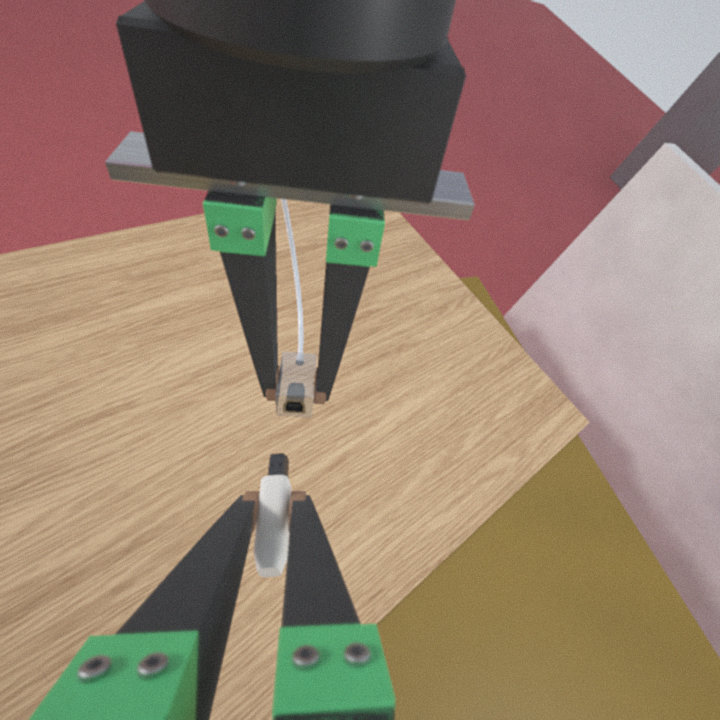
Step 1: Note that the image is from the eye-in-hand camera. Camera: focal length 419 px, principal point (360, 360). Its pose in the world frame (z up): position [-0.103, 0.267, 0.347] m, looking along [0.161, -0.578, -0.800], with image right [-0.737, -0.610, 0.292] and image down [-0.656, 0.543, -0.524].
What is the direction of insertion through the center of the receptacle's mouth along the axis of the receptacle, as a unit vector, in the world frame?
[0.60, -0.78, -0.18]
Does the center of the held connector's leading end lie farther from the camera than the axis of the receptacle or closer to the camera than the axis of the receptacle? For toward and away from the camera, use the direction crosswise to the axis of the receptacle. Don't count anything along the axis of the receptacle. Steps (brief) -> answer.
Tip at (278, 457), receptacle at (294, 406)
Gap along the axis ≈ 30.0 mm
Pushed straight in, it lands at (286, 402)
Its miss has a component of 2.8 px closer to the camera
Scale that way ≈ 1.25 px/mm
Offset = 2.8 / 1.25 = 2.2 mm
Answer: closer
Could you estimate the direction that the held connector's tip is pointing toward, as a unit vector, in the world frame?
[0.63, -0.75, -0.21]
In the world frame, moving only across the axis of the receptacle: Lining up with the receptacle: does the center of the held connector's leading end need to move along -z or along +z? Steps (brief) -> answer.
Move right ≈ 4.1 mm, along [-0.78, -0.62, 0.10]
Move farther from the camera ≈ 2.3 mm, along [-0.19, 0.08, -0.98]
z: 4.1 × 0.1 + 2.3 × -0.98 = -1.8 mm
Answer: -z
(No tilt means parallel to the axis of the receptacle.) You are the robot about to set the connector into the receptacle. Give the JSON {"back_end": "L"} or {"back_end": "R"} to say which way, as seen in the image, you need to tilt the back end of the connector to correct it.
{"back_end": "L"}
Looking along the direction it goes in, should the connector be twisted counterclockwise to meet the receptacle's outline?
No.
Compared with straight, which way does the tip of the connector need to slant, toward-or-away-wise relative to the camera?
Toward the camera
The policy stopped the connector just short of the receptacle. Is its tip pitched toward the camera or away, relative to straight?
Its tip is pitched away from the camera.
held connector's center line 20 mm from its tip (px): (275, 500)
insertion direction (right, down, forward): [-0.01, -0.72, 0.69]
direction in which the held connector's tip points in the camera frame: [-0.06, -0.71, 0.70]
